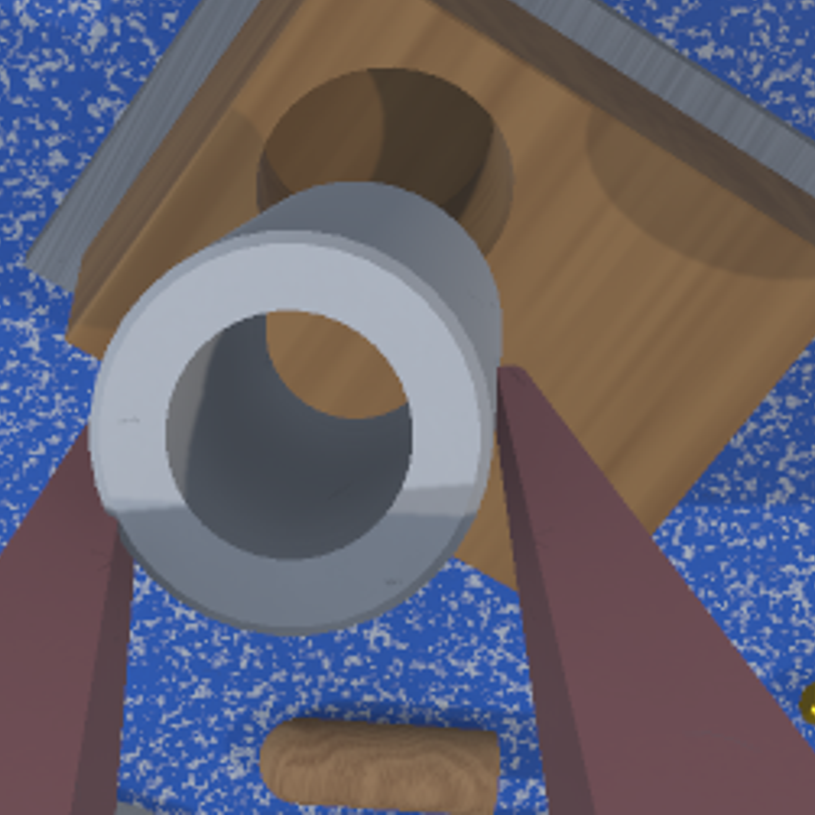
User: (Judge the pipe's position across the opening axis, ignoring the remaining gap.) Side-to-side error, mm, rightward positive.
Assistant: -5 mm

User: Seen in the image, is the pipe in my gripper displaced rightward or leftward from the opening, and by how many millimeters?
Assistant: Leftward, 5 mm

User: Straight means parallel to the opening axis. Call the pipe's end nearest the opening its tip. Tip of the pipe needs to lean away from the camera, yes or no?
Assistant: No

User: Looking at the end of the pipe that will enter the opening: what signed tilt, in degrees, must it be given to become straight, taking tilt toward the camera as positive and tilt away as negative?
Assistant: 20.8°

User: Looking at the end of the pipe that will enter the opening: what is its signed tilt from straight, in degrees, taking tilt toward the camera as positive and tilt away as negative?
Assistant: -20.8°

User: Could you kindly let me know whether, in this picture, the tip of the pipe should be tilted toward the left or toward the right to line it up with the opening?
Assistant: The tip should be tilted toward the left.
